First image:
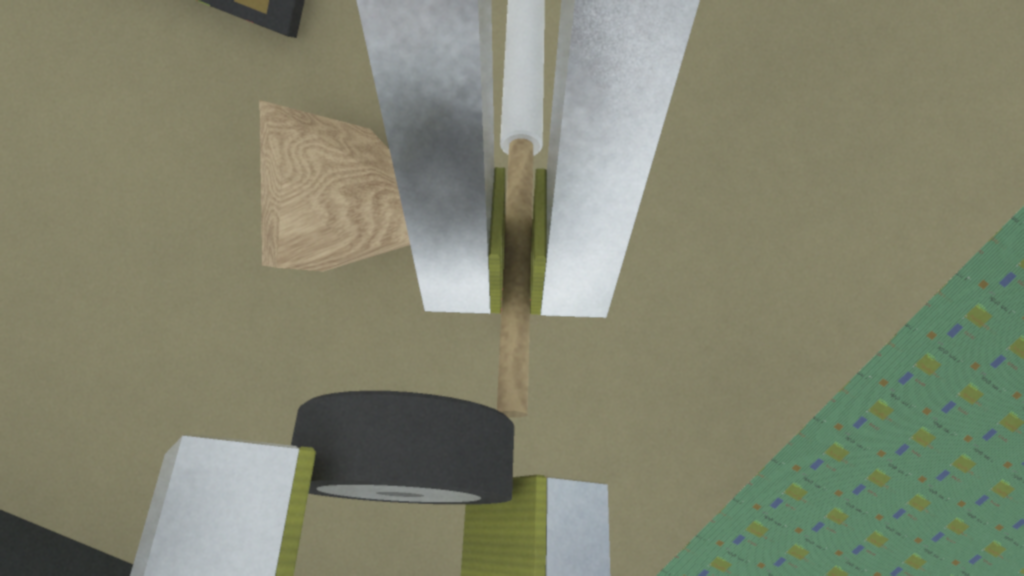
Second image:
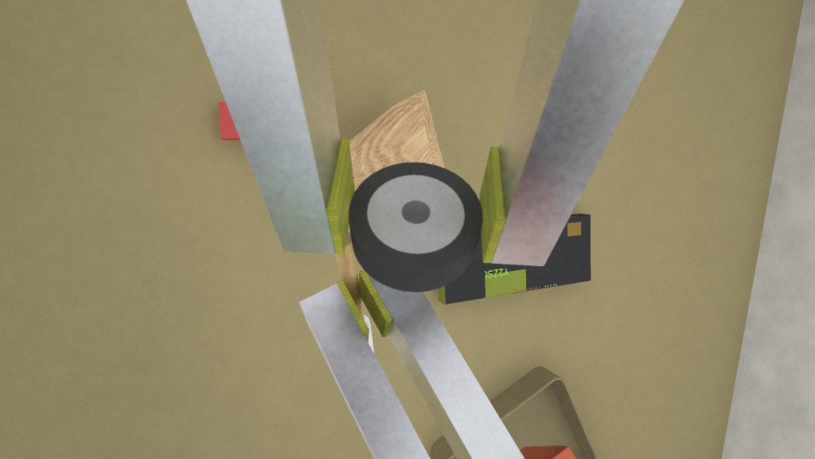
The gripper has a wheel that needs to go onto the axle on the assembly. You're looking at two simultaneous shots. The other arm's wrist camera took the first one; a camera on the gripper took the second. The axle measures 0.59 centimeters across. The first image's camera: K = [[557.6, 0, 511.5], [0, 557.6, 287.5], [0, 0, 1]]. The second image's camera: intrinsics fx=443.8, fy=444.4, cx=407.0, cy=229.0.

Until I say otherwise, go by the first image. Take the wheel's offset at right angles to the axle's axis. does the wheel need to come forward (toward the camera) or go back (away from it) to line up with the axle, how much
back, 11 mm
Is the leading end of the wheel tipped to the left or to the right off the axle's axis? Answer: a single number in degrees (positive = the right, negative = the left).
0
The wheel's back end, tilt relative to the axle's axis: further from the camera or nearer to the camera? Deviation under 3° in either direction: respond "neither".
neither
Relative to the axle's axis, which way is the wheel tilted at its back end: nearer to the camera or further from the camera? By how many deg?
1° nearer
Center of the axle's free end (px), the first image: [512, 414]
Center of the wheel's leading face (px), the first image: [409, 417]
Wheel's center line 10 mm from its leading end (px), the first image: [402, 480]
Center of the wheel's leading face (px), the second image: [414, 237]
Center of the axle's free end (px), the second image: [341, 238]
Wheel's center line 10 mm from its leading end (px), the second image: [415, 216]
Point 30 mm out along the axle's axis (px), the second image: [328, 168]
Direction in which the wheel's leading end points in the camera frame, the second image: [-0.03, 0.56, 0.83]
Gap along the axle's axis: 4 mm
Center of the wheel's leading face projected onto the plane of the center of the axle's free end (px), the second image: [413, 244]
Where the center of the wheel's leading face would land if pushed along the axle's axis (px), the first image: [411, 395]
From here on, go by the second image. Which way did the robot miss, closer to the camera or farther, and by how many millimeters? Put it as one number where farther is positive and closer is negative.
-4 mm
